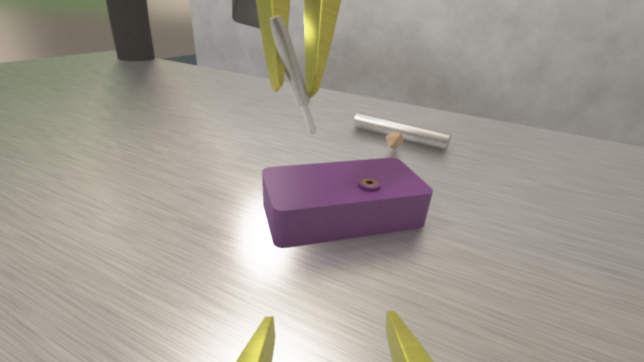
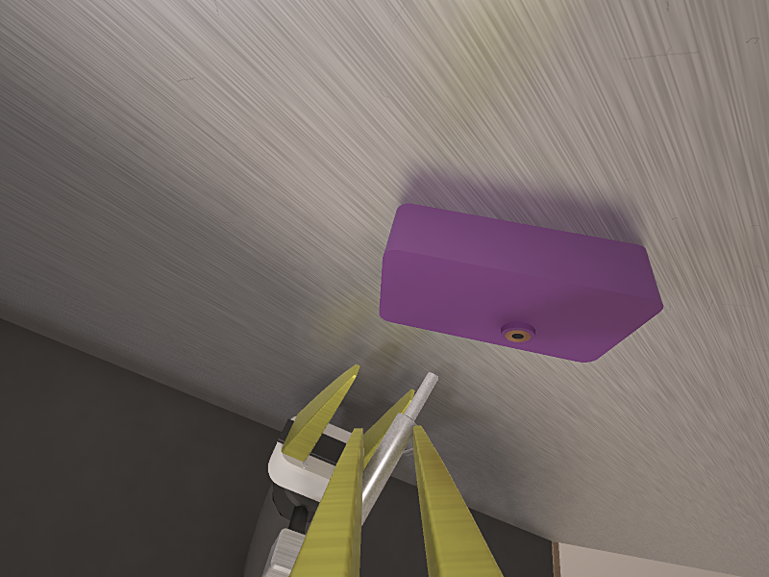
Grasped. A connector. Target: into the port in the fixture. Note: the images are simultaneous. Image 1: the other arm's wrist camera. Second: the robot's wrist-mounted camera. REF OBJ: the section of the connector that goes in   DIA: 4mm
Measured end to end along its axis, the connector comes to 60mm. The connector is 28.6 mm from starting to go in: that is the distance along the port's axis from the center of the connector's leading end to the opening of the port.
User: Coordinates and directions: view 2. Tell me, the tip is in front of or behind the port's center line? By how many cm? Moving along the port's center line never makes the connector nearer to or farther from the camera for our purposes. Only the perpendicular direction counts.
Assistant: 1.74 cm in front
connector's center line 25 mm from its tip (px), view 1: (299, 90)
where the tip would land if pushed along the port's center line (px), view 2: (443, 306)
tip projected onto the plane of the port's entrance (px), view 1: (311, 179)

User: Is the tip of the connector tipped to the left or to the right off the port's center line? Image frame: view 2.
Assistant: right

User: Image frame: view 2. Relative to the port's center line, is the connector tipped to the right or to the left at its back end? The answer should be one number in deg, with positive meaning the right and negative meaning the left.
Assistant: -20
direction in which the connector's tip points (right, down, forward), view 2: [0.54, -0.70, 0.47]
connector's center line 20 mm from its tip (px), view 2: (404, 425)
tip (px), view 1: (313, 133)
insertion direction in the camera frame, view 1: [-0.07, 0.87, 0.48]
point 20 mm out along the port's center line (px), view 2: (518, 382)
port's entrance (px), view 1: (369, 182)
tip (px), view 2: (434, 374)
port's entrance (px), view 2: (517, 336)

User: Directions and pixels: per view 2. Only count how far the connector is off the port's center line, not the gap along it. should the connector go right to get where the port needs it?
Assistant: yes

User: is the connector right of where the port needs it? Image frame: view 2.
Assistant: no
